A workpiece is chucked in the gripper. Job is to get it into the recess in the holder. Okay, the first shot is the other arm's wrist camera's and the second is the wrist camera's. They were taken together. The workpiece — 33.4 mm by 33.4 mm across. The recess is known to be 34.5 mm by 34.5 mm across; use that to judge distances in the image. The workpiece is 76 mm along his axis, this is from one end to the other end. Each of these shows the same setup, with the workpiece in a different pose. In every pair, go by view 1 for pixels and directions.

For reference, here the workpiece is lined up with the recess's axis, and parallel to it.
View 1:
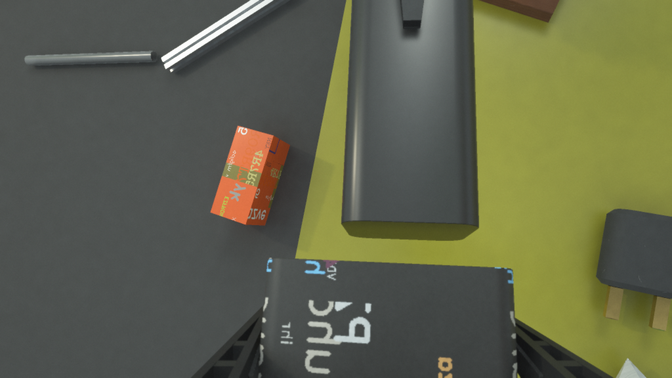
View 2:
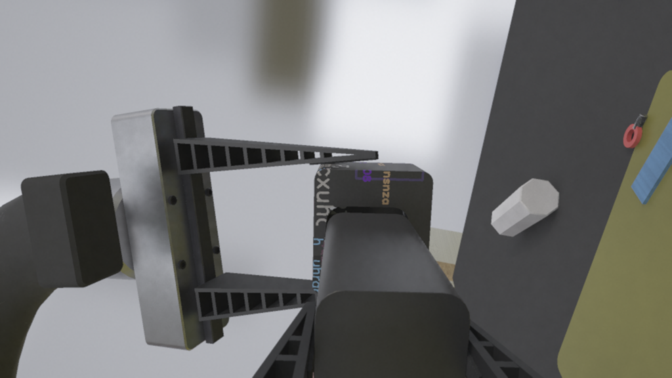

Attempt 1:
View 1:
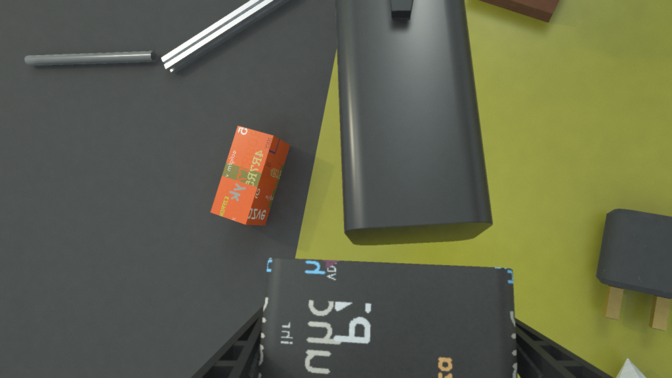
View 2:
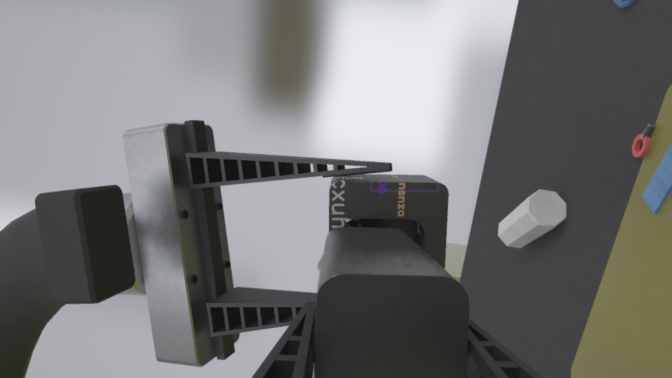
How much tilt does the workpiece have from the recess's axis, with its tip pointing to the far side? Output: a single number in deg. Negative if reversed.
0
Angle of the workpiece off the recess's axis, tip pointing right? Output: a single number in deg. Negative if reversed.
5
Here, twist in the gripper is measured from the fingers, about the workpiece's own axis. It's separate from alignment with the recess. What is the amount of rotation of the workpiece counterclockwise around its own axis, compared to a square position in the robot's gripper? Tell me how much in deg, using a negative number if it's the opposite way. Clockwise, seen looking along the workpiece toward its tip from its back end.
0
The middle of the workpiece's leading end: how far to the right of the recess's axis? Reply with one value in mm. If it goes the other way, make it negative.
2.0
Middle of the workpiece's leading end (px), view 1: (414, 235)
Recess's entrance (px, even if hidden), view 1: (406, 269)
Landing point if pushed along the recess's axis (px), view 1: (414, 267)
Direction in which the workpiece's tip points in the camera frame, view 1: [0.03, 0.97, -0.24]

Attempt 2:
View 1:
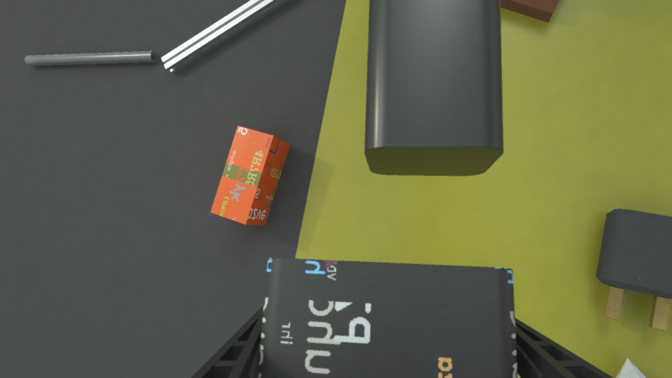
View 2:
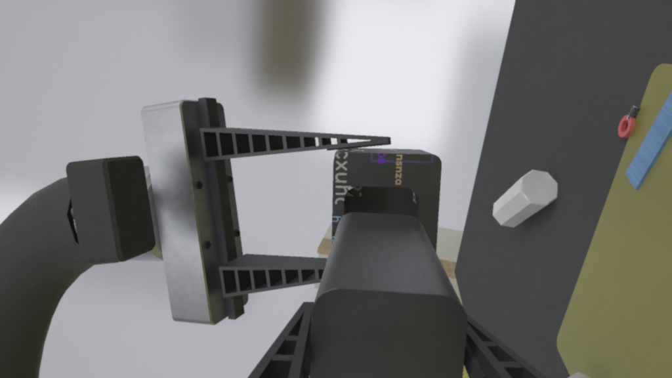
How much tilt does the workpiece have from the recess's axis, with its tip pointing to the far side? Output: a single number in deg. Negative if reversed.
4
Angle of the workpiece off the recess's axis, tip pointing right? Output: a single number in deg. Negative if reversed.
0
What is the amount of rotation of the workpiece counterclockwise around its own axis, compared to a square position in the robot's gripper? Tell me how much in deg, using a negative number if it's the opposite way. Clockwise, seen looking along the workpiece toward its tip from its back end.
-1
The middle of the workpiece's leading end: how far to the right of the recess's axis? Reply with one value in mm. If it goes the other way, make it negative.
5.8
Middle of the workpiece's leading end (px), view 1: (429, 163)
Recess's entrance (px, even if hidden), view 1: (406, 269)
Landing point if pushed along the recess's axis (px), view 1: (428, 269)
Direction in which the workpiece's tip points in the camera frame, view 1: [-0.04, 0.99, -0.16]

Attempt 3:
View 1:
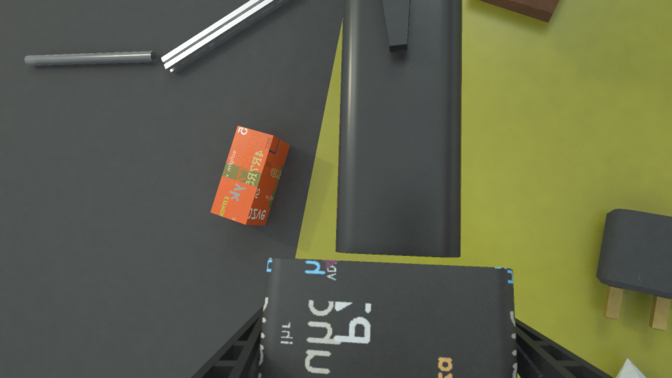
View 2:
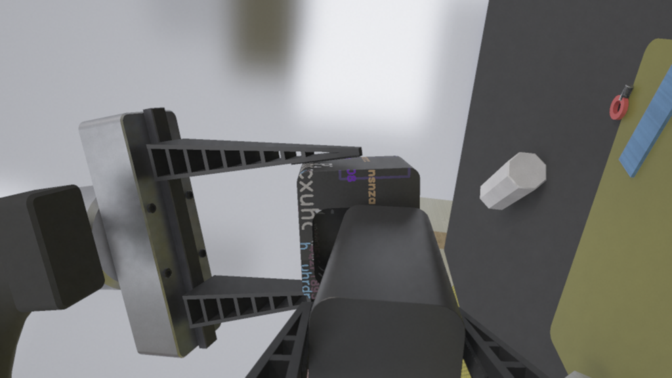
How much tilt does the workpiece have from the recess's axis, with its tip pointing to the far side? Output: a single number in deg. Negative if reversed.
8
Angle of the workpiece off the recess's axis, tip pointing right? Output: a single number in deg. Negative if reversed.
0
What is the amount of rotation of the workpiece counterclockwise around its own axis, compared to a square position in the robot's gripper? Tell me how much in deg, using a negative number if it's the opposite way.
0
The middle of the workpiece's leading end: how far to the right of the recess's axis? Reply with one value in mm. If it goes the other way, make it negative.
-2.4
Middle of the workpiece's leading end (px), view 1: (398, 252)
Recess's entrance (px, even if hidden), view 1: (406, 269)
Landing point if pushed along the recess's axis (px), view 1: (397, 270)
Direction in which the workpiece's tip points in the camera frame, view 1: [-0.03, 1.00, -0.08]

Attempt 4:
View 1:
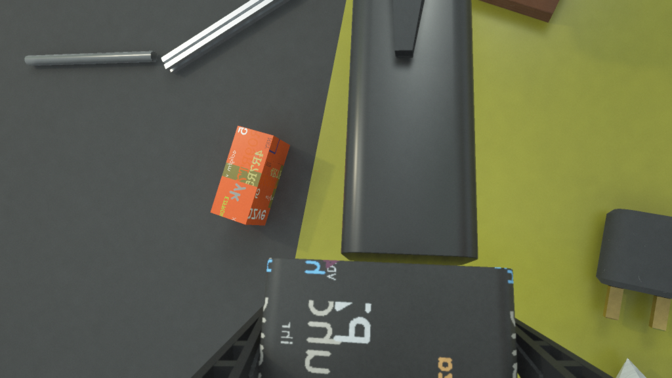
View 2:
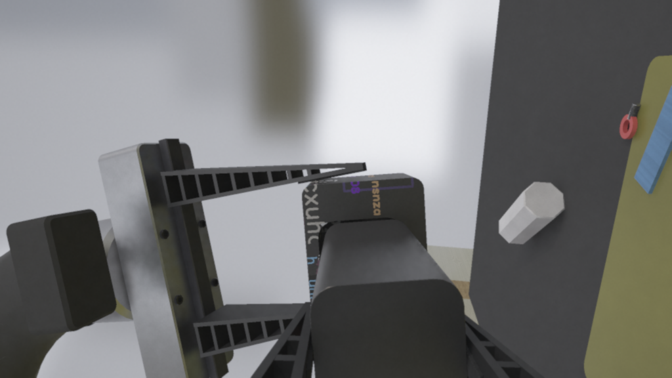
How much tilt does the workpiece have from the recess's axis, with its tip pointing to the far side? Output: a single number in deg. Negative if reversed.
0
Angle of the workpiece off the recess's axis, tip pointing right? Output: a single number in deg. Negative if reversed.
0
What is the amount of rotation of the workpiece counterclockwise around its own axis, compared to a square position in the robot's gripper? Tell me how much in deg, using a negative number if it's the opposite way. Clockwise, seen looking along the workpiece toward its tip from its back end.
6
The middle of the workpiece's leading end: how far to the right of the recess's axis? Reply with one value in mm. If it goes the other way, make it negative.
-0.1
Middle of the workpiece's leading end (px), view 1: (406, 259)
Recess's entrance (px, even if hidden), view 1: (406, 269)
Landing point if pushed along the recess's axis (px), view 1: (406, 269)
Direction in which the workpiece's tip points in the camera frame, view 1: [-0.05, 0.97, -0.23]
